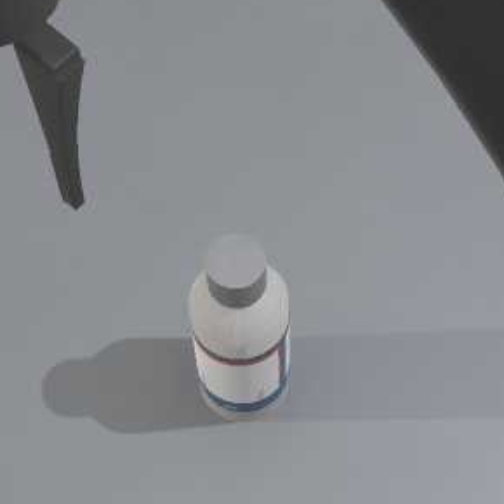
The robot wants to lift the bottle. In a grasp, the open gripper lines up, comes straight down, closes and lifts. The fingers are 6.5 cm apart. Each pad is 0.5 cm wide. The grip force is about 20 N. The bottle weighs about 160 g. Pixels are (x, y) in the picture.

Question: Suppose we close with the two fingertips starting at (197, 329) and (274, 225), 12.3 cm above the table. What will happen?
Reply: It's held firmly, and lifts cleanly.
